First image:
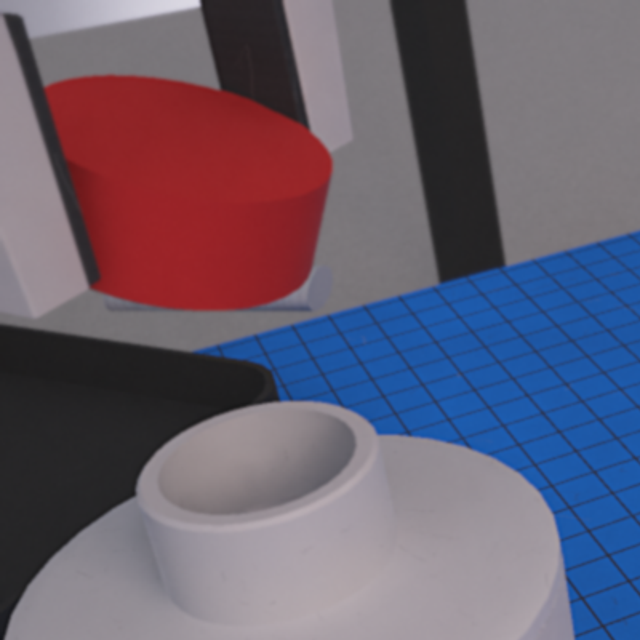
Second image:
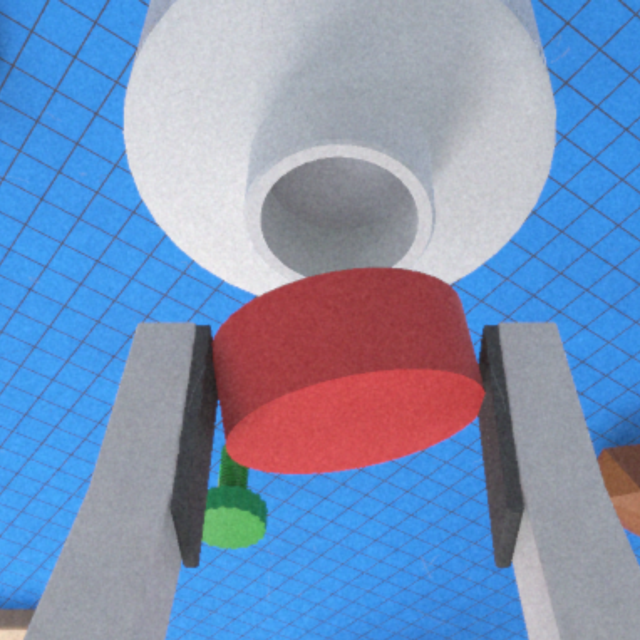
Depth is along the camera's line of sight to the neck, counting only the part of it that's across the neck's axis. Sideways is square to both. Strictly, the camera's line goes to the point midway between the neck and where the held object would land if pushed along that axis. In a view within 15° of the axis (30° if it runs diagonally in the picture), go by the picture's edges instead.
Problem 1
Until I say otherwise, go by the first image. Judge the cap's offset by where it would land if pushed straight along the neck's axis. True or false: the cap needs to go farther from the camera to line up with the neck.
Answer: False
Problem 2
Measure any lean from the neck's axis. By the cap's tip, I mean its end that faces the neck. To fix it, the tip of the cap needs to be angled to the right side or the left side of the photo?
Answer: It needs to be angled to the right side.
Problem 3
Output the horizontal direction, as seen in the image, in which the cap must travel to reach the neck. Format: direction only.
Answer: right
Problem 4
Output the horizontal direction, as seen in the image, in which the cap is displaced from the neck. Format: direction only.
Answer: left
